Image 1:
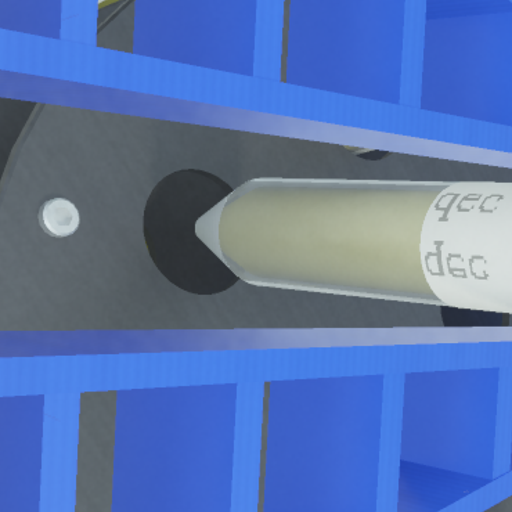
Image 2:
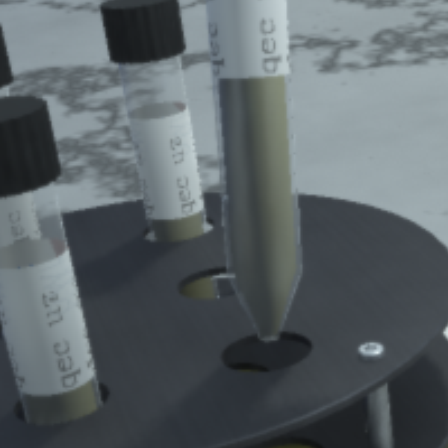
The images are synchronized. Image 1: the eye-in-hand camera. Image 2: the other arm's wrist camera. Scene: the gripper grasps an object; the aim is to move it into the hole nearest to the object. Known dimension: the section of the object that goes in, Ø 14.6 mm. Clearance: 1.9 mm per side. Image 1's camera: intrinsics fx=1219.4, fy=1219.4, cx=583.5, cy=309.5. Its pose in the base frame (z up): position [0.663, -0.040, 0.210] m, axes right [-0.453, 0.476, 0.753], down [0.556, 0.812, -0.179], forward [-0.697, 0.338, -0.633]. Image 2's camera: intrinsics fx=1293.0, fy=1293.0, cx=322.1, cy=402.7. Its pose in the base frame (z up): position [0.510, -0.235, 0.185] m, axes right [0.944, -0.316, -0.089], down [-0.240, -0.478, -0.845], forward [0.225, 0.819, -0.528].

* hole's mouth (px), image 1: (200,231)
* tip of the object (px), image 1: (205,228)
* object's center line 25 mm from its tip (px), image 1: (321,235)
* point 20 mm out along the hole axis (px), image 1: (289,208)
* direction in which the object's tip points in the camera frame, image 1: [-0.79, -0.08, 0.61]
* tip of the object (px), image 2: (269,338)
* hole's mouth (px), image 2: (266,351)
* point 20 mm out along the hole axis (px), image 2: (252,257)
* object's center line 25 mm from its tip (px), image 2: (260,212)
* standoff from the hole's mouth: 2.8 mm
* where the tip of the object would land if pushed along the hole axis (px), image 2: (271,351)
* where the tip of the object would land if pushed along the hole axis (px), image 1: (194,231)

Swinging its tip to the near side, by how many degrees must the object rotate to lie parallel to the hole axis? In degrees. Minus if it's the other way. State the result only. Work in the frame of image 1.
+3.1

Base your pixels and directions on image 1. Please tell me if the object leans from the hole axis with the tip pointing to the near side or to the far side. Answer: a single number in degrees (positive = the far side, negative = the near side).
+3.1

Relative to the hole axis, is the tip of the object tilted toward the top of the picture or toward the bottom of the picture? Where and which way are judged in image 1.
up

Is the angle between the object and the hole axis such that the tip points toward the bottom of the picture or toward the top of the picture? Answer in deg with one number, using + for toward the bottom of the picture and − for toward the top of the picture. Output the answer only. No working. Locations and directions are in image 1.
-10.8

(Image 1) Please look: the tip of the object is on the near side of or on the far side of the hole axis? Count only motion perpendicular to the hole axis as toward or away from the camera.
near side

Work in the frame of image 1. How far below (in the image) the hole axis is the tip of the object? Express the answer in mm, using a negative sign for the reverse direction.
-0.3

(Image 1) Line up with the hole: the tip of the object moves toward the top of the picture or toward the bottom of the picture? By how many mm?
0.3 mm down
